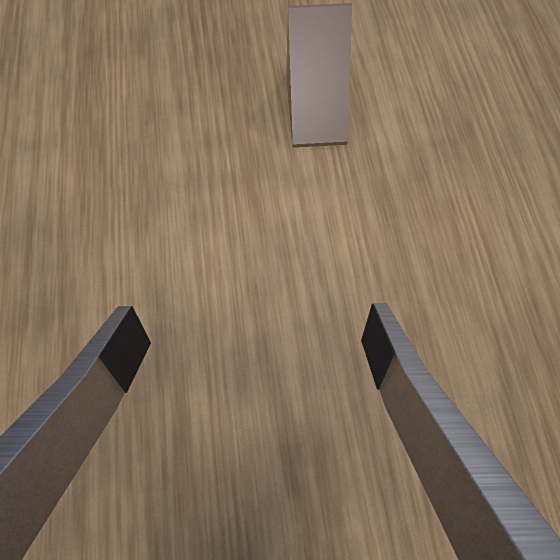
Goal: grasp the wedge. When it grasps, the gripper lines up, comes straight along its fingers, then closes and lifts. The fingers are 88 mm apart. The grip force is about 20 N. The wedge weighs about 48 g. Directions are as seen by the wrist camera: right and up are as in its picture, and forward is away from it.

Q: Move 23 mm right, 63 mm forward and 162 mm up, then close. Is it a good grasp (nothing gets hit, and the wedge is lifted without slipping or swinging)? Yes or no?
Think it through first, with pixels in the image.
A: Open fingertips: (232, 57) and (368, 55)
Their height above the table: 23 mm
Way in: clear.
The fingers overlap it by 12 mm from their tips.
Width at the pads: 37 mm
Once gripped, the pads press on it head-on.
Weight: about 48 g
Center of mass: (317, 78)
The pads can hold that.
Answer: Yes

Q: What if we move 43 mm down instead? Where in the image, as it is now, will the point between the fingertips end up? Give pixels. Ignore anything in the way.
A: (254, 433)

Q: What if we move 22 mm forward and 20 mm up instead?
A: (259, 275)

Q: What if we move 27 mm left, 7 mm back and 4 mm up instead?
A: (179, 316)

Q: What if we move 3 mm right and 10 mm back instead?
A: (259, 329)

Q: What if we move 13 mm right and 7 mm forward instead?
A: (287, 320)
